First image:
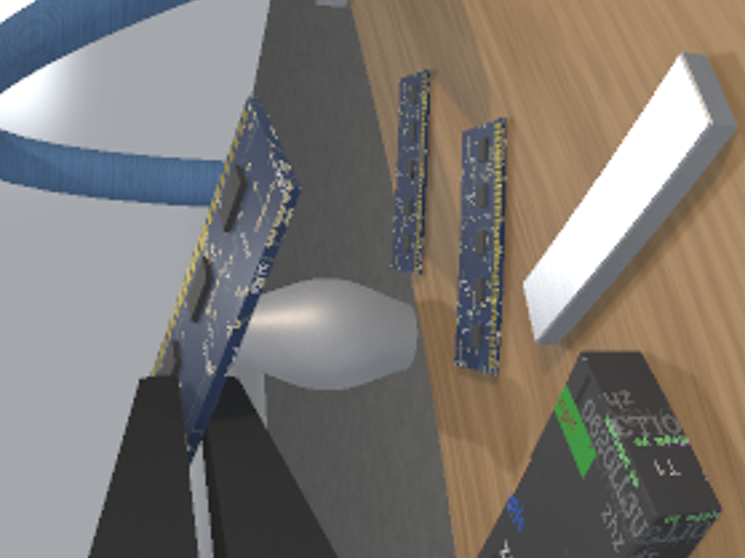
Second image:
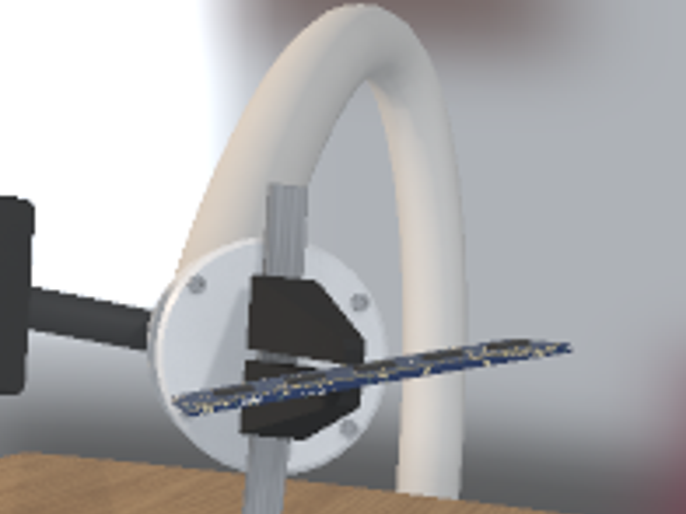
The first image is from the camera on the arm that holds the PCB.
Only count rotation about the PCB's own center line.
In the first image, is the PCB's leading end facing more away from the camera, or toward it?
Away
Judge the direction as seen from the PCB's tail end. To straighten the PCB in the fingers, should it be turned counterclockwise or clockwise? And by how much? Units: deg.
Counterclockwise, 15 degrees
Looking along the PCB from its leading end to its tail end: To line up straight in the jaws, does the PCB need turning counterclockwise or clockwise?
Clockwise
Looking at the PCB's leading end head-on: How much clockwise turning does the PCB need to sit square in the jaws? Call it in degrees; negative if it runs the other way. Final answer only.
+15
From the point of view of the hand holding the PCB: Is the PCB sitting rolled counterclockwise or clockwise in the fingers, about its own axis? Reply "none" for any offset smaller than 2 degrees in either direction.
Clockwise
